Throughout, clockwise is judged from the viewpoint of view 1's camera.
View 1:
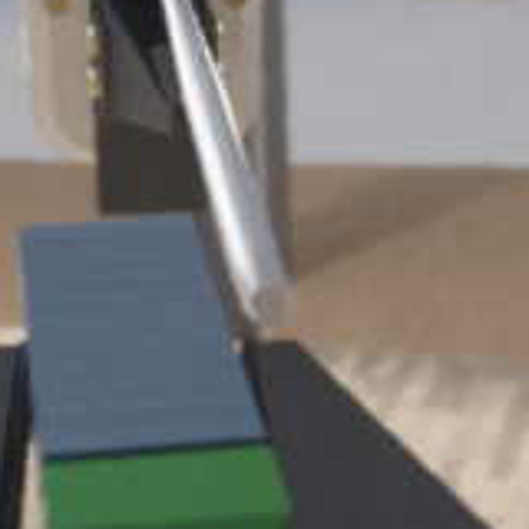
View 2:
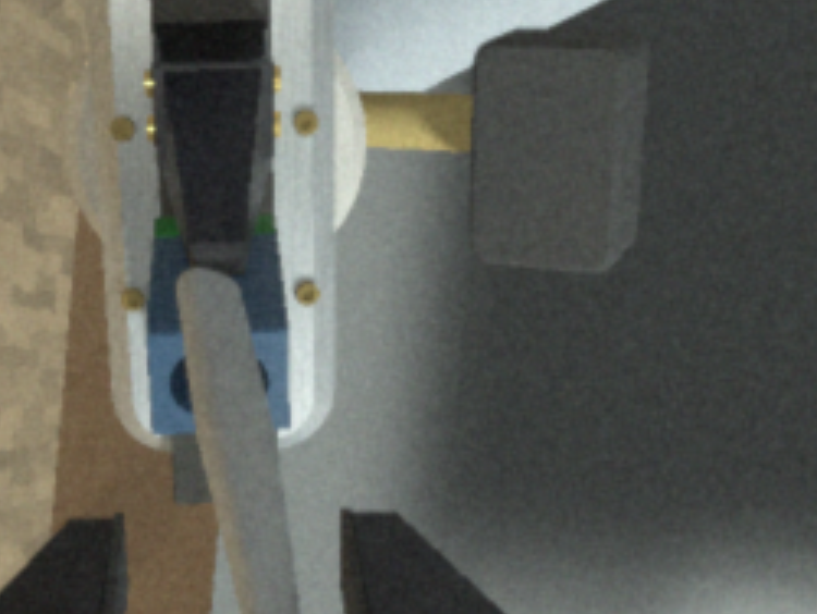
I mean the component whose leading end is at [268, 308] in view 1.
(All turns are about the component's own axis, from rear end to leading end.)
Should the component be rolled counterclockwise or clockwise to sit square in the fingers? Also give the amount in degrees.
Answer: clockwise, 19°

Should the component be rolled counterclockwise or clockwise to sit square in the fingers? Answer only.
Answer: clockwise

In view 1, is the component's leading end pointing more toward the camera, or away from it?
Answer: toward
